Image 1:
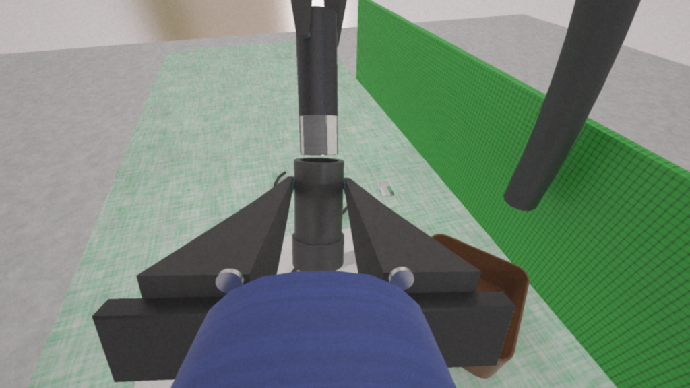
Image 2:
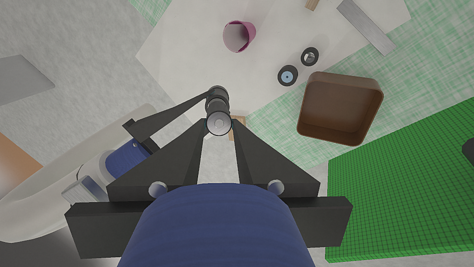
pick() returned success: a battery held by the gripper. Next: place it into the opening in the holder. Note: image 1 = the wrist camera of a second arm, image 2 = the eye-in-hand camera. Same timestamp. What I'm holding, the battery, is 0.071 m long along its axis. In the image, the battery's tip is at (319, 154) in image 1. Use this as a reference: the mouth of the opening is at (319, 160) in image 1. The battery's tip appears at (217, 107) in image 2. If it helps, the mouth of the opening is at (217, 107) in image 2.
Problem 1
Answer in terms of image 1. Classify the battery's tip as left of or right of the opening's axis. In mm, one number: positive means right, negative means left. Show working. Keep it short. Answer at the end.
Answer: Tip at (319, 154), opening at (319, 160)
Gap along the axis ≈ 3.0 mm
Pushed straight in, it lands at (319, 160)
Its miss has a component of 0.0 px left
Scale that way ≈ 1.81 px/mm
Offset = 0.0 / 1.81 = 0.0 mm
Final answer: 0.0
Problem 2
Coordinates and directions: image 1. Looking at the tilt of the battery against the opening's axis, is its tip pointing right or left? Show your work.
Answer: Tip at (319, 154)
50 mm back along its center line: (317, 57)
If it were straight, that would be at (320, 55)
The difference has a component of 3.4 px left
At about 1.96 px/mm, that's 3.4 / 1.96 = 1.7 mm
Its rear end leans asin(1.7 / 50) = 2° that way, so its tip points right
Final answer: Right
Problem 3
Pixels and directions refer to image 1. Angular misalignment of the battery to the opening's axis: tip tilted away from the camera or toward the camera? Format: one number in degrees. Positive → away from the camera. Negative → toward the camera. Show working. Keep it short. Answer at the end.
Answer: If it were straight, the battery would be seen about 84° from end-on
It's seen about 88° from end-on
Its rear end leans 88 - 84 = 4° away from the camera, so its tip points toward the camera
Final answer: -4
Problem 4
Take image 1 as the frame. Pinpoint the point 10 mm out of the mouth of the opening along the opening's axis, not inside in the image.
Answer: (319, 141)
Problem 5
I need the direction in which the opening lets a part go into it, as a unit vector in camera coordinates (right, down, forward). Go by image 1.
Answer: [-0.03, 0.97, 0.25]
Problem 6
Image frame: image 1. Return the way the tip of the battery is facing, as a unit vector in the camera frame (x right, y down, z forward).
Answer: [0.01, 0.98, 0.20]
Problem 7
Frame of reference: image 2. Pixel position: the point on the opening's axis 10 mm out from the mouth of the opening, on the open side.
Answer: (217, 109)
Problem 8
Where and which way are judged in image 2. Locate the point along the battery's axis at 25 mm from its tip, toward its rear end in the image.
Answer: (217, 112)
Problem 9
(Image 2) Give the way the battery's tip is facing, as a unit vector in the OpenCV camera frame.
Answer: [-0.12, -0.32, 0.94]
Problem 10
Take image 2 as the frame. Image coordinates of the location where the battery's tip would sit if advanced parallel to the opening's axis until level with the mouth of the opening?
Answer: (217, 107)
